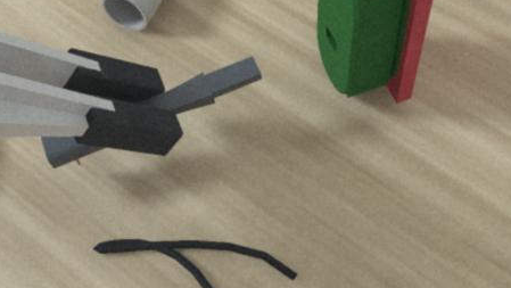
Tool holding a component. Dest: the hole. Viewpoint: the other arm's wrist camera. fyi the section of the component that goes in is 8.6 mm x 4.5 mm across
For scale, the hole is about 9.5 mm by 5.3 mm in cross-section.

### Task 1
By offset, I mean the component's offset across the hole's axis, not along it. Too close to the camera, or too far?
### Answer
Too close.
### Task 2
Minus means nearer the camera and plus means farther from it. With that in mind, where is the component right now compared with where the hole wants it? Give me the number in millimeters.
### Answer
-2.3 mm
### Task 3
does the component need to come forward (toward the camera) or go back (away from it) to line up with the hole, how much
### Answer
back, 2.3 mm
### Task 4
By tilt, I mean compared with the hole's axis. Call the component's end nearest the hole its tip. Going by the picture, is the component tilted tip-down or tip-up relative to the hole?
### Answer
tip-up
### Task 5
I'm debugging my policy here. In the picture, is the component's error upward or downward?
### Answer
Downward
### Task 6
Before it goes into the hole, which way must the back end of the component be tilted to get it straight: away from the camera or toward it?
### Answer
The back end must be tilted 5° toward the camera.
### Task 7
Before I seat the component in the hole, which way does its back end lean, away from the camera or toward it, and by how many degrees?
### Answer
Away from the camera, by 5 degrees.
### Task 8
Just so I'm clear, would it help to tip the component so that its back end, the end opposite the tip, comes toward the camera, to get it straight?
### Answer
Yes
